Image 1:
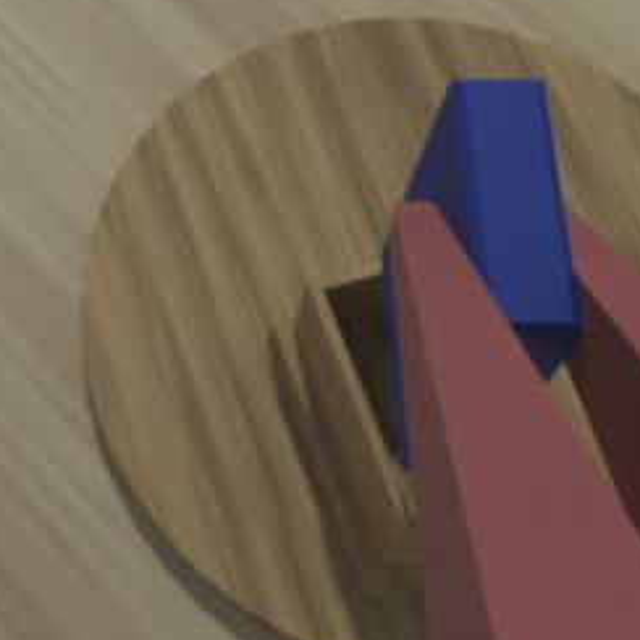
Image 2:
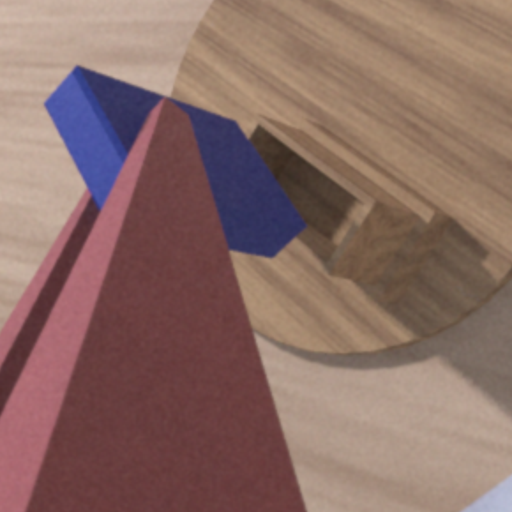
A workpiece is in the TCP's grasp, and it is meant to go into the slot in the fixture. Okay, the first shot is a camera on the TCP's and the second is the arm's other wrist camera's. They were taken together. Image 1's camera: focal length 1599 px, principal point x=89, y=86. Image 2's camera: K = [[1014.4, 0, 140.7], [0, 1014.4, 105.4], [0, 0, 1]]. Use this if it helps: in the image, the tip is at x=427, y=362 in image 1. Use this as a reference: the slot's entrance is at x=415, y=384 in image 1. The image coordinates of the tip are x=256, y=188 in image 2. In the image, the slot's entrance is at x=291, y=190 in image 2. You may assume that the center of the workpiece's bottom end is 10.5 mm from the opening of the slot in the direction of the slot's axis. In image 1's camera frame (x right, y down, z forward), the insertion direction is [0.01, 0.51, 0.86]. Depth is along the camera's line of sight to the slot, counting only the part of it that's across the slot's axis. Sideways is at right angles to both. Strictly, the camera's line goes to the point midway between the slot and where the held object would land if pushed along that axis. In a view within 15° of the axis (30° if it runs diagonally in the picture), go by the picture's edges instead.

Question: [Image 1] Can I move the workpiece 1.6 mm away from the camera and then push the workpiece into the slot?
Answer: Not yet. Twist the workpiece 16° counterclockwise, as seen from its tail end. Then make that move, and slide it straight in.
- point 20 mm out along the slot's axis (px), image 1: x=448, y=313
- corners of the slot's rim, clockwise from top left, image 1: x=322, y=289, x=418, y=262, x=515, y=485, x=412, y=516
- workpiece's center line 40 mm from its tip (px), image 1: x=516, y=198
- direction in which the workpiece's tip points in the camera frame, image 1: [0.00, 0.49, 0.87]
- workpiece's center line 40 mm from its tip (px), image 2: x=88, y=141
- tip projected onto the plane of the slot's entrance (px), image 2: x=292, y=198
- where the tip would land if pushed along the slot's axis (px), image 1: x=410, y=396
